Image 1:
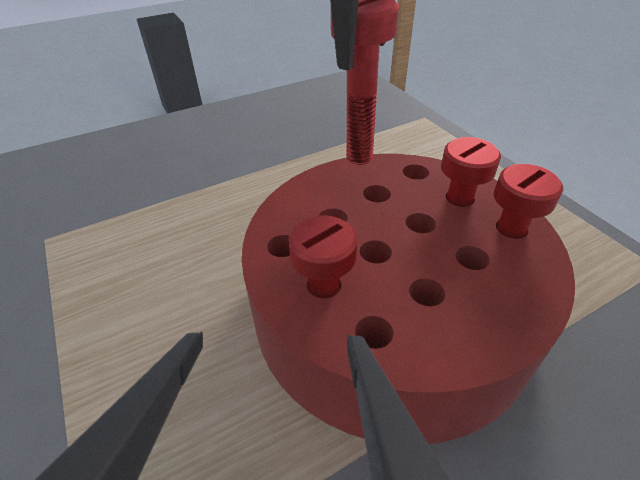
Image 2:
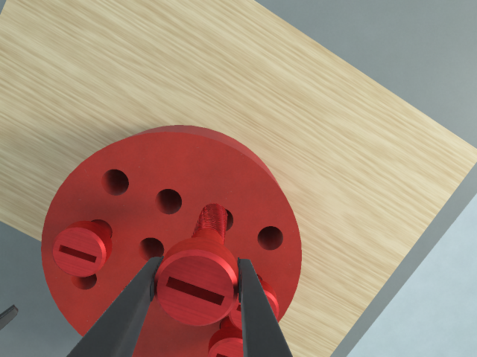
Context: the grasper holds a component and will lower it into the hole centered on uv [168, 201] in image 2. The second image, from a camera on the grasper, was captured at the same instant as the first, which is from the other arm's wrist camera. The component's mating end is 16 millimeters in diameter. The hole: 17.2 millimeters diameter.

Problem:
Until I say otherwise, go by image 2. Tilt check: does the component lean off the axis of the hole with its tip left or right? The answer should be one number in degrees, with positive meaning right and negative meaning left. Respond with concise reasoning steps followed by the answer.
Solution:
Tip at (214,215)
50 mm back along its center line: (204,252)
If it were straight, that would be at (209,252)
The difference has a component of 4.4 px left
At about 2.26 px/mm, that's 4.4 / 2.26 = 1.9 mm
Its tail end leans asin(1.9 / 50) = 2° that way, so its tip points right
So: 2
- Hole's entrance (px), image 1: (332,217)
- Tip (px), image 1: (359,157)
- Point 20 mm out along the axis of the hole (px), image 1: (332,190)
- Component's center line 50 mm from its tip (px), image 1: (362,73)
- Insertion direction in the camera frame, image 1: [0.02, 0.72, 0.70]
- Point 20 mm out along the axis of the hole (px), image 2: (162,211)
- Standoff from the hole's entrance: 24.3 mm
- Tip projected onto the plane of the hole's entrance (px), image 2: (215,203)
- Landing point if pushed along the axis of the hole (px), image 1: (357,190)
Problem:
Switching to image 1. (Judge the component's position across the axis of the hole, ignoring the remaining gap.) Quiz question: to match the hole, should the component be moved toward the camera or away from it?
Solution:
Toward it
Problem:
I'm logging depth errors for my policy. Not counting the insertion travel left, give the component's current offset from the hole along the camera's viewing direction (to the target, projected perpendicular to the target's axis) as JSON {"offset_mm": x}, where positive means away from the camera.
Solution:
{"offset_mm": 26.4}
